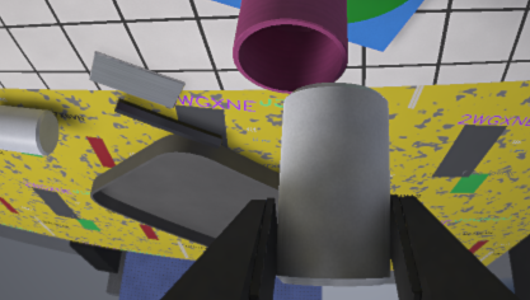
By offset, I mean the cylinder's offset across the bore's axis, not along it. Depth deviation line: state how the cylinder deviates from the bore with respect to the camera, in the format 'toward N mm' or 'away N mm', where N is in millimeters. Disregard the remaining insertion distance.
away 5 mm
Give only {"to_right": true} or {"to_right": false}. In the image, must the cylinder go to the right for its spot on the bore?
{"to_right": false}
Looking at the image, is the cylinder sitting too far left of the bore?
No
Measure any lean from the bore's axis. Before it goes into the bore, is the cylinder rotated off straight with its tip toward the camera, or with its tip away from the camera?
It's rotated with its tip toward the camera.
